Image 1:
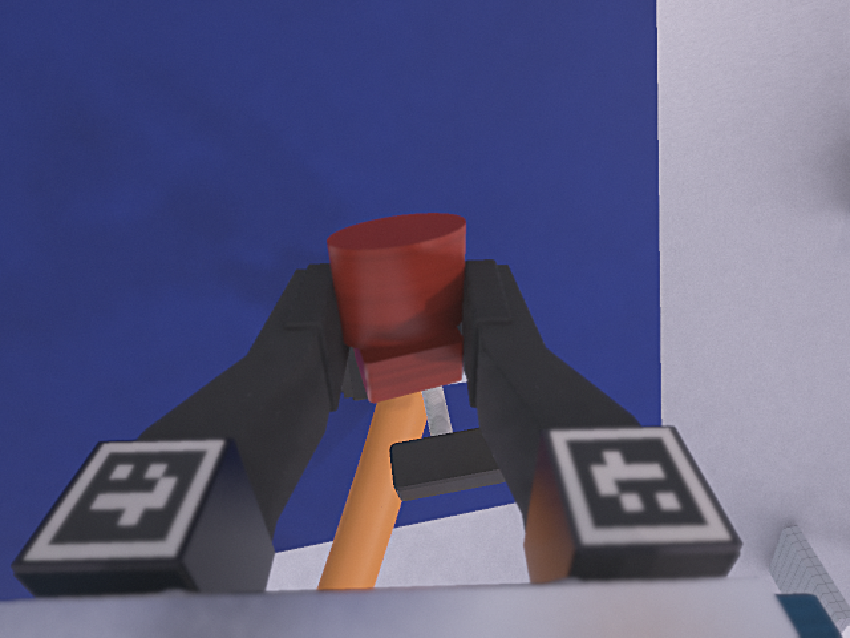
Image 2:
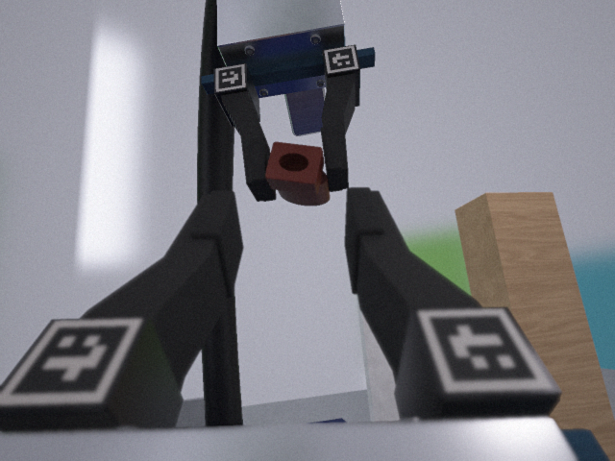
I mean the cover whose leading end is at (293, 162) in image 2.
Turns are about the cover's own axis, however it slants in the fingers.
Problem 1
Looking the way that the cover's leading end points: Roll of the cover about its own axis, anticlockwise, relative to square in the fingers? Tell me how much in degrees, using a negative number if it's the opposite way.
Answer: 17
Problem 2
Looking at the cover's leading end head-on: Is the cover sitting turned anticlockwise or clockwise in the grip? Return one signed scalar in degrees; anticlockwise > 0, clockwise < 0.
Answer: -17
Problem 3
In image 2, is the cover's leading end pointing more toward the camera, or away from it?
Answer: toward
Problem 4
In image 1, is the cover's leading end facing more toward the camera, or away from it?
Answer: away
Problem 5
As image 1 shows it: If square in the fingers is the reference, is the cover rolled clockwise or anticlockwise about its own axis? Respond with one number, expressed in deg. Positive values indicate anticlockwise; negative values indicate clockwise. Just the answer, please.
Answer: 17
